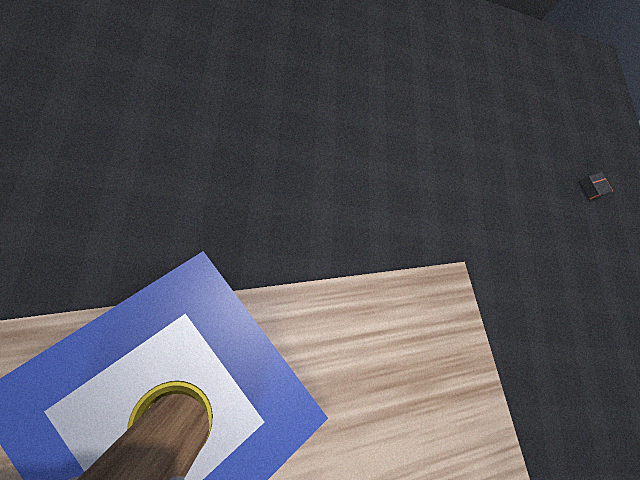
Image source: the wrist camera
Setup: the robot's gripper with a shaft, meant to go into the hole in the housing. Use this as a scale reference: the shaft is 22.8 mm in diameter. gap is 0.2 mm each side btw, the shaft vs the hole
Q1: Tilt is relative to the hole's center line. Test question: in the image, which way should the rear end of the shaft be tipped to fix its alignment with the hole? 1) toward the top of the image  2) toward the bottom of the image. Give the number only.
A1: 1
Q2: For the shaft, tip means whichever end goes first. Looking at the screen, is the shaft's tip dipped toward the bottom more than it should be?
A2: No
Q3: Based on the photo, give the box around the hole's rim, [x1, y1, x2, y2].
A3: [138, 390, 202, 457]
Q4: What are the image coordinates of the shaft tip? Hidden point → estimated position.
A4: [179, 423]
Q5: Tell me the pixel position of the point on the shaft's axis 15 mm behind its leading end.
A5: [160, 447]
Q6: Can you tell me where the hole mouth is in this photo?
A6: [171, 423]
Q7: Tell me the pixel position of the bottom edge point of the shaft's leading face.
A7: [179, 449]
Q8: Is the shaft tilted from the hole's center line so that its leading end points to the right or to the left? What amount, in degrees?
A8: 16° right
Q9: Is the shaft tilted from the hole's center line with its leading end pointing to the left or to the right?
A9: right
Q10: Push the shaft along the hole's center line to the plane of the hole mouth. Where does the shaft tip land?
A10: [181, 419]
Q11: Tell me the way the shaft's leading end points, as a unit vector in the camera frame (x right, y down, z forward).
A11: [0.00, 0.00, 1.00]
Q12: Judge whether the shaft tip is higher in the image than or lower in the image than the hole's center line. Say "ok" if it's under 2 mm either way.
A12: ok
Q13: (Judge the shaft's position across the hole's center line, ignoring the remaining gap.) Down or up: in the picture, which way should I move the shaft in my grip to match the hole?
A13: down
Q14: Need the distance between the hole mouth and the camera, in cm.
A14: 16.5 cm
